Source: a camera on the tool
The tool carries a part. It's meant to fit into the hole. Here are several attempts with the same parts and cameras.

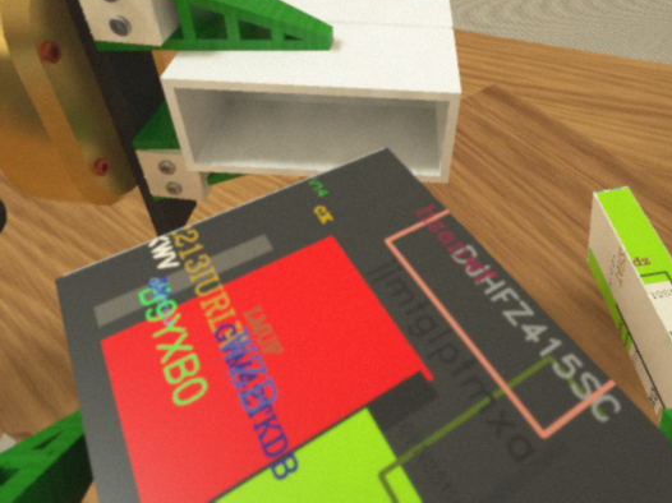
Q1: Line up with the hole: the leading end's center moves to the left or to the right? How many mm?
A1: Right, 7.3 mm
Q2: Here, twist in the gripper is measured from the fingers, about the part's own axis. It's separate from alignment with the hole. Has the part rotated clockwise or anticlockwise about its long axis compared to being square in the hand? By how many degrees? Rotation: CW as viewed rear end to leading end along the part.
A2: Clockwise, 1°
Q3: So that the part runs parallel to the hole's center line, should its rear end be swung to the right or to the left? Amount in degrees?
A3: Left, 33°
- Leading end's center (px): (250, 236)
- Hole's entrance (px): (314, 134)
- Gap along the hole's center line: 34.6 mm

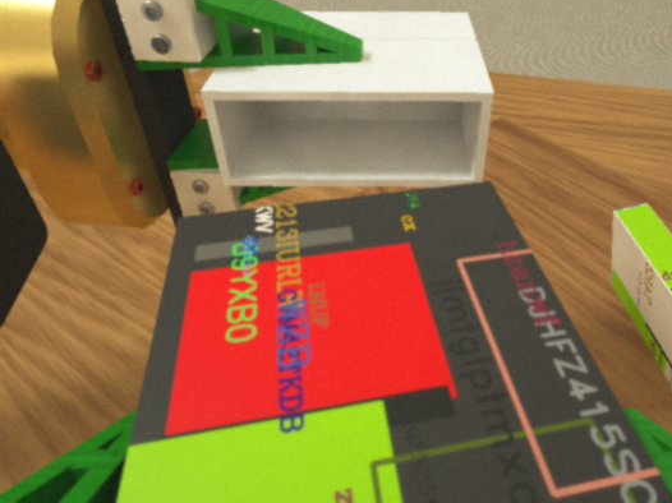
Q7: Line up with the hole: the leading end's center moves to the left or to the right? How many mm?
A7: Left, 1.3 mm
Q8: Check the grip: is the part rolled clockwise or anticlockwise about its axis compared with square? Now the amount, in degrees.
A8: 0°
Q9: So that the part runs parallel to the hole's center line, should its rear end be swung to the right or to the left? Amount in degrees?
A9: Left, 11°
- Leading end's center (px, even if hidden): (343, 232)
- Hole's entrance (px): (350, 142)
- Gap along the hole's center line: 29.0 mm

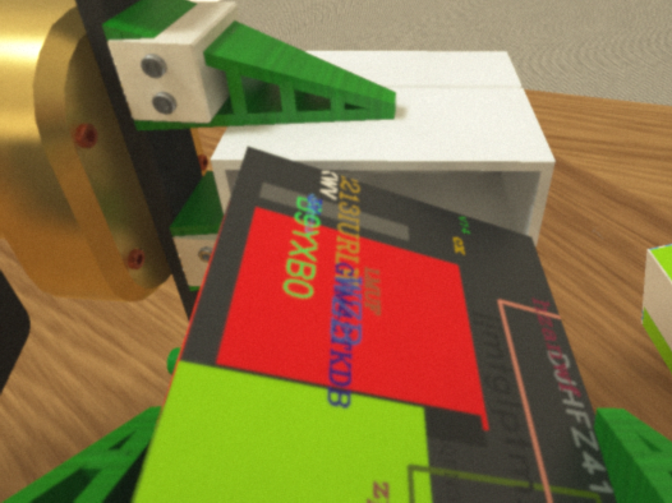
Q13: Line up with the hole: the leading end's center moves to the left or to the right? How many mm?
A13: Right, 0.4 mm
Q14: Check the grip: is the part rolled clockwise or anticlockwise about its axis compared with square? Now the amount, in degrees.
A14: Clockwise, 24°
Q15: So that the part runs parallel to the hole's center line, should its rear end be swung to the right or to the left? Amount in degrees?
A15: Left, 3°
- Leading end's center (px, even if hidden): (381, 225)
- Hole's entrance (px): (383, 214)
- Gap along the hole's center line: 3.9 mm

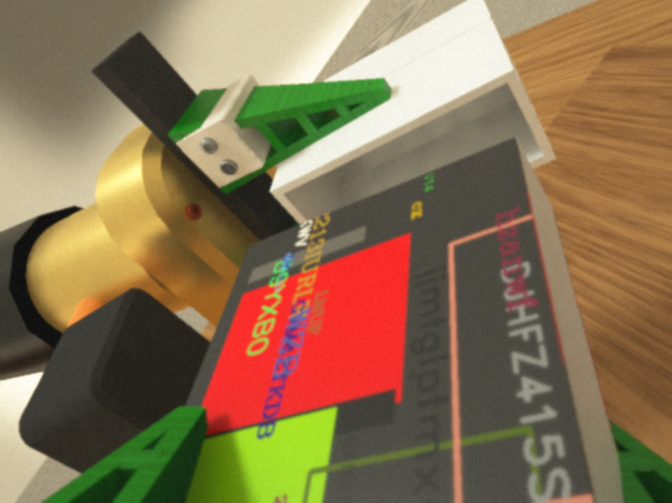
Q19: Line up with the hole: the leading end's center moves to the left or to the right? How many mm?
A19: Right, 3.7 mm
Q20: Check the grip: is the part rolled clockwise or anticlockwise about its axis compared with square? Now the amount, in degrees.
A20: Anticlockwise, 30°
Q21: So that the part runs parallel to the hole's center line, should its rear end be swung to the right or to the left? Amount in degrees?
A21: Right, 4°
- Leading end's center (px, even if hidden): (394, 226)
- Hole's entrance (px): (409, 175)
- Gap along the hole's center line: 26.3 mm

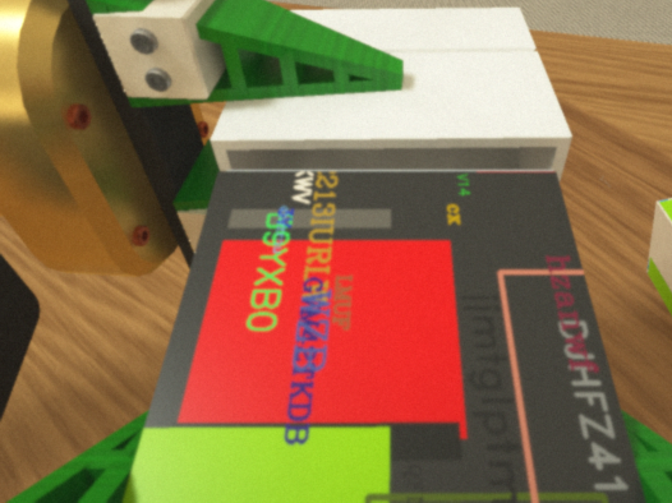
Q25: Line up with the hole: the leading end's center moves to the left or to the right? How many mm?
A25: Right, 0.8 mm
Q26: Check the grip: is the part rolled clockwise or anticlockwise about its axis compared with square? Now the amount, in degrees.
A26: 0°
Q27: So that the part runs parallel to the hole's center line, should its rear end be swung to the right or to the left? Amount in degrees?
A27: 0°
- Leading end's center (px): (388, 200)
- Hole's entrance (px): (392, 191)
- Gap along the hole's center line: 5.2 mm
